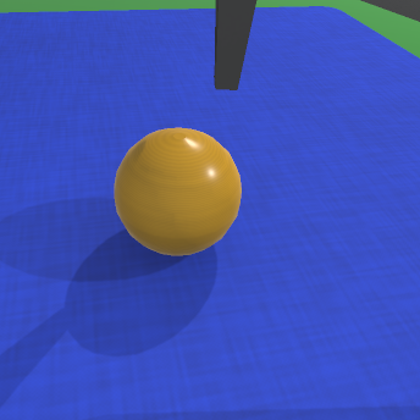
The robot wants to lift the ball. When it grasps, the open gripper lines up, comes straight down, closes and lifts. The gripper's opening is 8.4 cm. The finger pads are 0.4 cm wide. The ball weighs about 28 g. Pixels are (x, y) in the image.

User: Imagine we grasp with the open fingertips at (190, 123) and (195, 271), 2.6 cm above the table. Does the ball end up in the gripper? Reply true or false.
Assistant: true
